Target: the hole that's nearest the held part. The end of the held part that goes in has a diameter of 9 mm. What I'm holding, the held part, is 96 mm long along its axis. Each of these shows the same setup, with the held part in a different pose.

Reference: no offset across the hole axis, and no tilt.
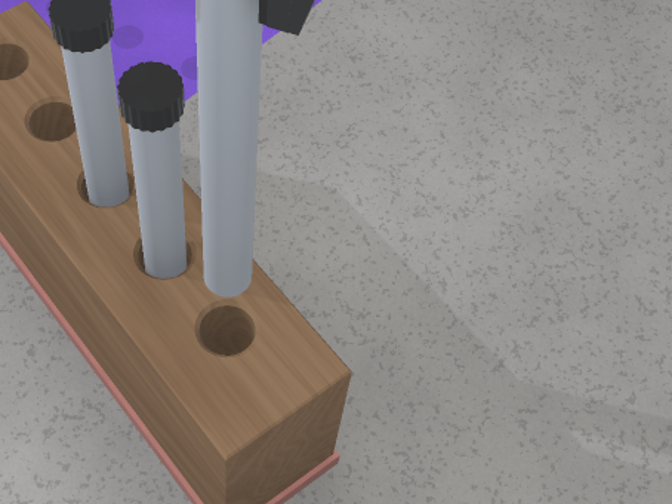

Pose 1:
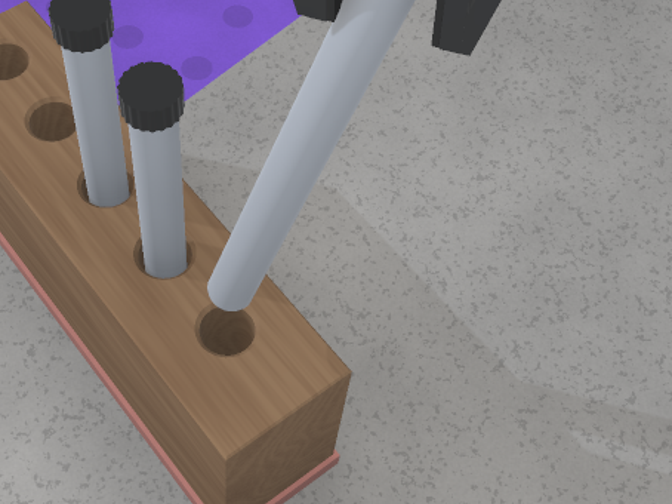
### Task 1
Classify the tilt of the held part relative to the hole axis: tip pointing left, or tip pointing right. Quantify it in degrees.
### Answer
16° left
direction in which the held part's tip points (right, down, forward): [-0.30, 0.57, 0.76]
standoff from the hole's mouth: 1.30 cm
